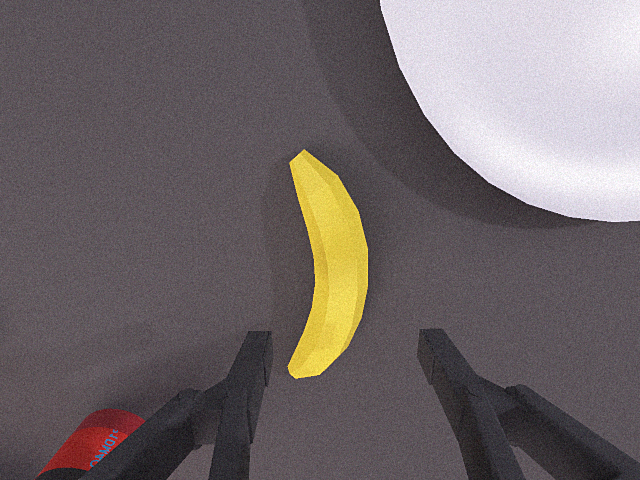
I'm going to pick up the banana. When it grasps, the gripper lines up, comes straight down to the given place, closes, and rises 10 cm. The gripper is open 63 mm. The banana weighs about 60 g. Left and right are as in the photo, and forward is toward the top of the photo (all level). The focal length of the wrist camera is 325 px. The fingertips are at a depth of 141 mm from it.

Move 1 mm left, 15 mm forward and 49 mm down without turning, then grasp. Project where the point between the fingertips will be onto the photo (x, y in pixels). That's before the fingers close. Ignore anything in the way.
(337, 266)

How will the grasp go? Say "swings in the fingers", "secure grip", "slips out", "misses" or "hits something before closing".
secure grip

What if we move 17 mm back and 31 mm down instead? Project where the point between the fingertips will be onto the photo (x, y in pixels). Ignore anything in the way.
(339, 335)

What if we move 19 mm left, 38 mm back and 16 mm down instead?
(305, 387)

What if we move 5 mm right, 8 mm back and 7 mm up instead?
(357, 369)
